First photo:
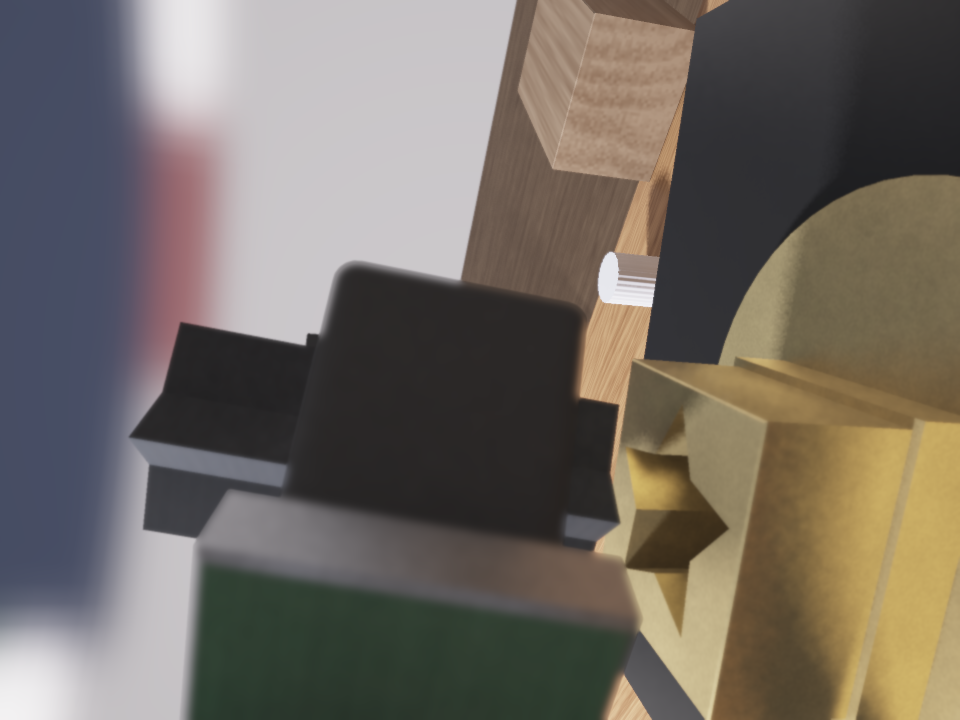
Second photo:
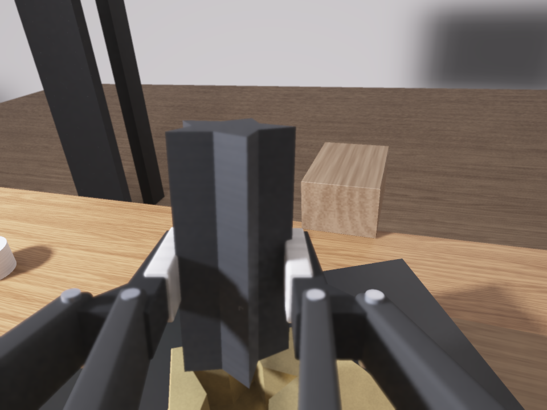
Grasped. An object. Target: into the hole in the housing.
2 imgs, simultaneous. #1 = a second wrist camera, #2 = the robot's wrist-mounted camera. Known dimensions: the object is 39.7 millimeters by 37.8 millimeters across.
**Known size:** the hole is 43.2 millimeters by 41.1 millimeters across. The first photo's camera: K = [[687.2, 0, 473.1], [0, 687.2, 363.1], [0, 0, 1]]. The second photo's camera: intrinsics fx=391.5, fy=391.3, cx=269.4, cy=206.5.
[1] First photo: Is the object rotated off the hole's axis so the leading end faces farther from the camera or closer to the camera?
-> closer
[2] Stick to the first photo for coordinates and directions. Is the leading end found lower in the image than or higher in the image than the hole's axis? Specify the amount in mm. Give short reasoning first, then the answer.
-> Leading end at (592, 496), hole at (663, 514)
Gap along the axis ≈ 12.0 mm
Pushed straight in, it lands at (646, 497)
Its miss has a component of 16.4 px up in the image
Scale that way ≈ 5.02 px/mm
Offset = 16.4 / 5.02 = 3.3 mm
Answer: higher, 3.3 mm
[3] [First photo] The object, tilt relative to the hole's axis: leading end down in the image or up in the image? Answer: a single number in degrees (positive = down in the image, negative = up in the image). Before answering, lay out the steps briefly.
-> Leading end at (592, 496)
50 mm back along its center line: (350, 453)
If it were straight, that would be at (345, 488)
The difference has a component of 35.9 px up in the image
At about 5.18 px/mm, that's 35.9 / 5.18 = 6.9 mm
Its tail end leans asin(6.9 / 50) = 8° that way, so its leading end points down in the image
Answer: +8
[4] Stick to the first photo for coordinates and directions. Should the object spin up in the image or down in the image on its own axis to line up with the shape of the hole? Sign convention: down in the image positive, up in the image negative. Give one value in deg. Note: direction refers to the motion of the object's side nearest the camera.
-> -10
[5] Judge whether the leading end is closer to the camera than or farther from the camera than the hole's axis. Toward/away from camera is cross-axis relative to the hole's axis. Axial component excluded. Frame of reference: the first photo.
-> farther
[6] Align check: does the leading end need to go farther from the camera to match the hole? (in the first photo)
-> no
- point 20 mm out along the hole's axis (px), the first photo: (567, 512)
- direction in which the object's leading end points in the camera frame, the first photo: [0.98, 0.19, 0.08]
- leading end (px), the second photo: (234, 348)
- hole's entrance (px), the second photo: (239, 387)
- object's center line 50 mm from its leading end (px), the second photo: (231, 229)
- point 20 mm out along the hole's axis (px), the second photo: (234, 351)
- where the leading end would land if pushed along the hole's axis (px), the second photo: (237, 369)
